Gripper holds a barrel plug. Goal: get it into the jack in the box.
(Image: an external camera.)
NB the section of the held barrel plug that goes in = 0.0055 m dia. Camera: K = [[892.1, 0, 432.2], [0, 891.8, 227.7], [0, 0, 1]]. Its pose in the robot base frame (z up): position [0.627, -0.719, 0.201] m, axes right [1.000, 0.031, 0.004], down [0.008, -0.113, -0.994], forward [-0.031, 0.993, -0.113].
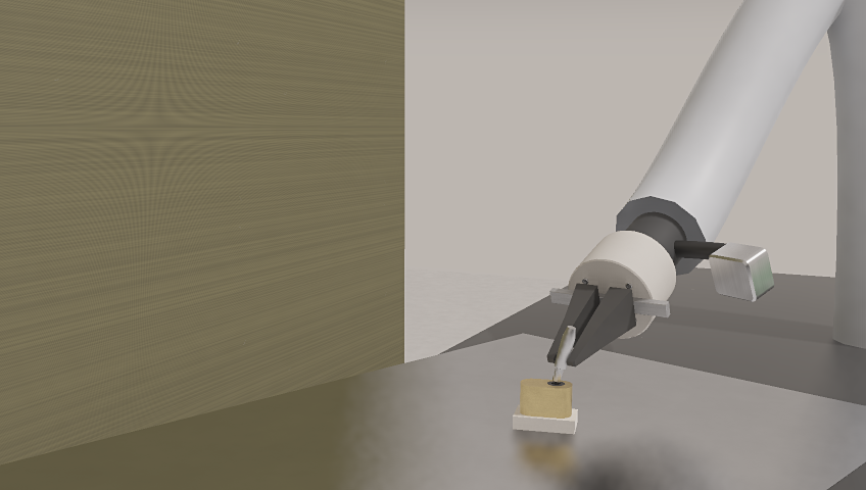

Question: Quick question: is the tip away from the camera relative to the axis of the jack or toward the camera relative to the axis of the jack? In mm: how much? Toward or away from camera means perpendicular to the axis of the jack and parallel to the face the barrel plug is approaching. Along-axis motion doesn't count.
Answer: Hard to tell from this view: somewhere between 9 mm toward and 2 mm away. I'd look again from closer, or from another side.
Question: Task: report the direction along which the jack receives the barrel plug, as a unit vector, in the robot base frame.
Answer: [0.00, 0.00, -1.00]
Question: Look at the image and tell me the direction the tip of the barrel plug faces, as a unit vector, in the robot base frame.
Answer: [-0.23, 0.15, -0.96]
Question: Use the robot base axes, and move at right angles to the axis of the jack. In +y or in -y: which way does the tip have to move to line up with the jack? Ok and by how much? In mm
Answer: Hard to tell from this view: somewhere between 1 mm -y and 9 mm +y. I'd look again from closer, or from another side.
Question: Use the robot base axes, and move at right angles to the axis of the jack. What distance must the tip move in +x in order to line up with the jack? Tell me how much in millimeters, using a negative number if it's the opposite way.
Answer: 0
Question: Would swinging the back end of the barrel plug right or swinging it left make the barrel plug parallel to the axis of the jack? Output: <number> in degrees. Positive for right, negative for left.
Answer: -14
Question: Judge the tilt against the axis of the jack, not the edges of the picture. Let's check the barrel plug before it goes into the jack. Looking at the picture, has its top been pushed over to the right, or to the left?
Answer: Right
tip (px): (555, 381)
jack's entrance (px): (556, 383)
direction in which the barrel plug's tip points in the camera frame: [-0.22, 0.94, 0.27]
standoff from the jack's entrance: 2 mm
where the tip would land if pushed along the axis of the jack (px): (555, 383)
